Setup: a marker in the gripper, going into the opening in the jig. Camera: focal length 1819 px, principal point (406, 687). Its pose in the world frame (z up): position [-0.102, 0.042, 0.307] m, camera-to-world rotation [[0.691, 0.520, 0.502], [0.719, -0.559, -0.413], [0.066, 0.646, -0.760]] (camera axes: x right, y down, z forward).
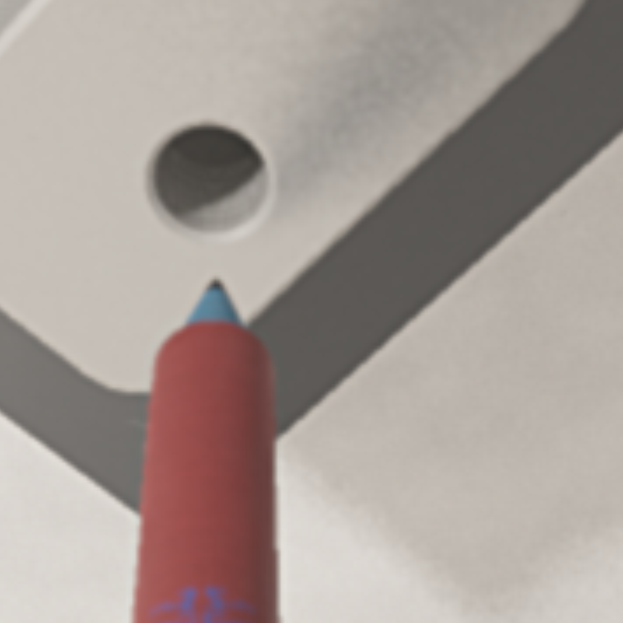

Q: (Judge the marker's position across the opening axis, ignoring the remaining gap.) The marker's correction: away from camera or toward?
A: Toward the camera.
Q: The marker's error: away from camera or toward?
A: Away from the camera.
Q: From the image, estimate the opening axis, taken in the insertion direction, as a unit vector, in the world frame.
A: [0.00, 0.00, -1.00]
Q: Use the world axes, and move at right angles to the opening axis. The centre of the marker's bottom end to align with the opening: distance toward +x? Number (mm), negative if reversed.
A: -7.0
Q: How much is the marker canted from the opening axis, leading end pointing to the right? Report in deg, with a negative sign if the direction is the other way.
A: 0.0
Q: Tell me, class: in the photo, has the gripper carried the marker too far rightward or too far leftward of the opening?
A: It has carried it too far rightward.
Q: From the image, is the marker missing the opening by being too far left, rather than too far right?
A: No
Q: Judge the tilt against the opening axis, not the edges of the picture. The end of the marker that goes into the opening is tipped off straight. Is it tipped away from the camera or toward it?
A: away
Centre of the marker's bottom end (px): (216, 283)
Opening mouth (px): (211, 183)
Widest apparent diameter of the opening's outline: 117 px
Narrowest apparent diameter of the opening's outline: 108 px
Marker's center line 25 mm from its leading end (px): (213, 381)
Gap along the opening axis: 7.0 mm
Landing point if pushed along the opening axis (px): (217, 256)
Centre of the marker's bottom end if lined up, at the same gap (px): (210, 209)
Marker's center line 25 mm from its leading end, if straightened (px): (213, 390)
